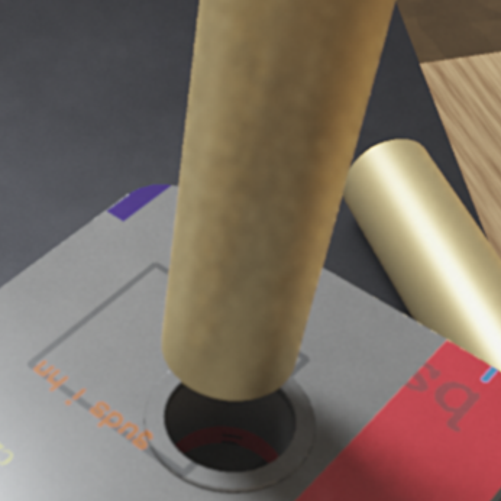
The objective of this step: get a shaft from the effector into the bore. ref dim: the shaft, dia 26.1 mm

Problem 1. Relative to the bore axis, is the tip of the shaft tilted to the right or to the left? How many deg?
left, 4°
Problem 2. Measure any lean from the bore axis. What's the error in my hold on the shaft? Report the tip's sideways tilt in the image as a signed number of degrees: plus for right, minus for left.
-4°
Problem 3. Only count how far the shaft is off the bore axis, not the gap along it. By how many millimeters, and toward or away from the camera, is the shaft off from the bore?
4.8 mm away from the camera.
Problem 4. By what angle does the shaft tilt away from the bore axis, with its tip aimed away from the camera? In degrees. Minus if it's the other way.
-2
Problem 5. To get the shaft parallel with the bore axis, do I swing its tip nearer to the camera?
no
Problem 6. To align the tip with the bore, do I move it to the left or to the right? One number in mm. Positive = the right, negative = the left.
1.4
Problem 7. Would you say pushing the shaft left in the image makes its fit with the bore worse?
Yes
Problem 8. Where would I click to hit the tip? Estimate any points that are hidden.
[229, 347]
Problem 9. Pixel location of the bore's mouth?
[229, 417]
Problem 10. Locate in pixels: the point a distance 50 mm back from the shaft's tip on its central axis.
[271, 129]
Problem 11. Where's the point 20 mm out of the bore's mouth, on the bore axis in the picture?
[236, 352]
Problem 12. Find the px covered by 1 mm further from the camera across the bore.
4.0
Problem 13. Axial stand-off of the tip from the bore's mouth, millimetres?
15.8 mm
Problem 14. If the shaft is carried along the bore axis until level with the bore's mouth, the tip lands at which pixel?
[224, 398]
